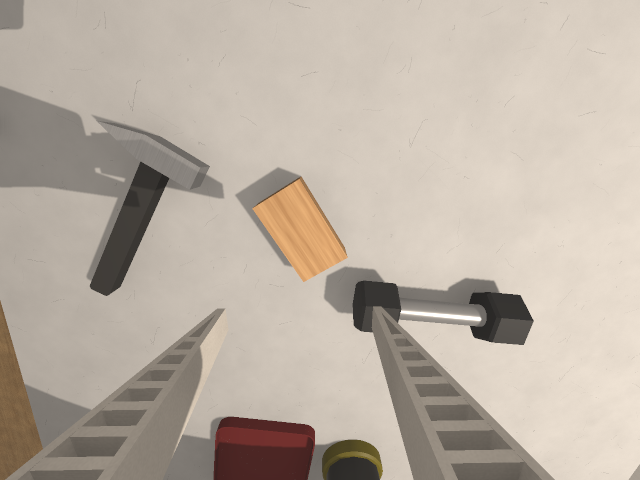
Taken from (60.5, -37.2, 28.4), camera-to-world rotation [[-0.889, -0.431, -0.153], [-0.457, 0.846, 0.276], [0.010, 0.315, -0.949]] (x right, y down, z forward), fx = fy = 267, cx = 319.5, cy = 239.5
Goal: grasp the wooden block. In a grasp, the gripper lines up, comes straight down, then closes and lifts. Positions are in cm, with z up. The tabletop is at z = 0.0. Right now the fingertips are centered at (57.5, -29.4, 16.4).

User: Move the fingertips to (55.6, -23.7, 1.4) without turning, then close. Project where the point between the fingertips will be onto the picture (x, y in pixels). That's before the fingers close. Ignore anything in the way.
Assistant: (301, 284)

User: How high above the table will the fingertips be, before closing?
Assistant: 1.4 cm

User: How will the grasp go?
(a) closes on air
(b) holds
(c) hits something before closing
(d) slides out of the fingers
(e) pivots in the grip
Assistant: a

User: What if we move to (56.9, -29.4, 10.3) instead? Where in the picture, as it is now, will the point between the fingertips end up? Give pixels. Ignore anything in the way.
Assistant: (312, 272)

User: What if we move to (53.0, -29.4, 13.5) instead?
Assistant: (364, 318)
